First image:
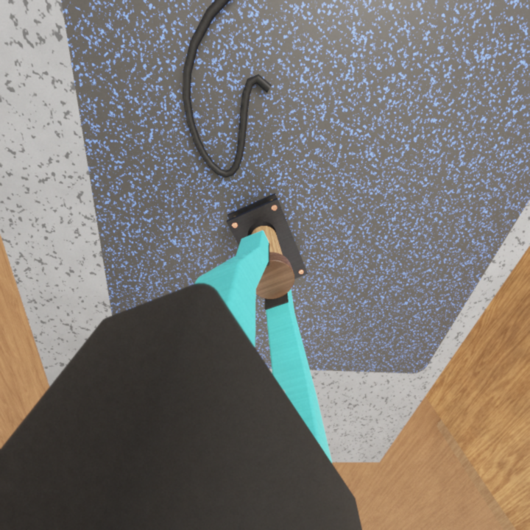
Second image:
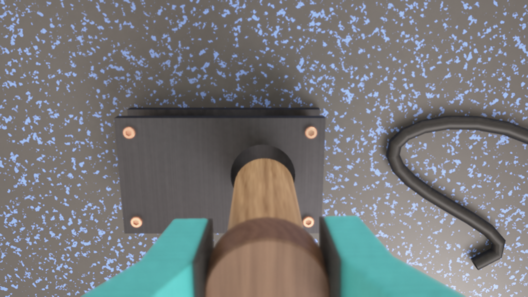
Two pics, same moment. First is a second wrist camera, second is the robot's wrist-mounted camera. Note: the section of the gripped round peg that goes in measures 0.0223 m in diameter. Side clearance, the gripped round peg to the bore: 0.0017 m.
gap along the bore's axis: 7.4 mm
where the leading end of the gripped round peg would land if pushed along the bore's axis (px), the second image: (263, 178)
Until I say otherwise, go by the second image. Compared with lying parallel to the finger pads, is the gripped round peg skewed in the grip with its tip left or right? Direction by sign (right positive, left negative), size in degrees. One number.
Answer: 0
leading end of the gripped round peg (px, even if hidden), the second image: (264, 184)
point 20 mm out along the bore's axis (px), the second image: (262, 194)
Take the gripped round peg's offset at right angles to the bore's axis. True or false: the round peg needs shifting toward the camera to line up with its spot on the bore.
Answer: True
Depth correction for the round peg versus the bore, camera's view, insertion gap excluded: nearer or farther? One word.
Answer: nearer
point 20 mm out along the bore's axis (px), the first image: (263, 244)
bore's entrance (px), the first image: (262, 234)
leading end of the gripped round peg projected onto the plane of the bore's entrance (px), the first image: (262, 234)
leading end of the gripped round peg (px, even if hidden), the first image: (263, 237)
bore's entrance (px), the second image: (262, 175)
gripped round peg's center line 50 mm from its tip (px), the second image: (266, 248)
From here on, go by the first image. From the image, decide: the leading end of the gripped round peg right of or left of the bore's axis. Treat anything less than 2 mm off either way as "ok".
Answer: ok
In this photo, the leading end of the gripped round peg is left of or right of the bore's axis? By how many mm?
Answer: right, 0.9 mm
